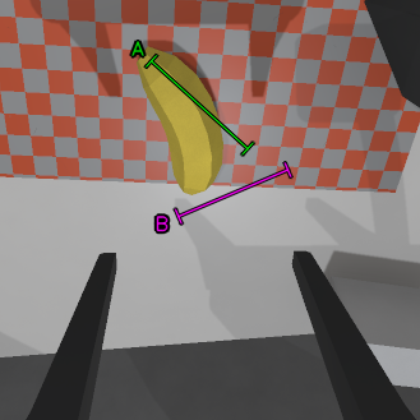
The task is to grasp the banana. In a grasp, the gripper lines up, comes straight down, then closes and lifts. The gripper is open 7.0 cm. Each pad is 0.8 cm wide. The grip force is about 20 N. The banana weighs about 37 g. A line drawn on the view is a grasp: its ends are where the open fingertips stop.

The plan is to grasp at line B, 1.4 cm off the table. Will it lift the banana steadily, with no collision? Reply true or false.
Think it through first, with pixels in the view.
Open fingertips: [178, 216] and [287, 169]
Way in: clear.
Between the pads: nothing. They close 0.6 cm to the side of it.
Answer: false
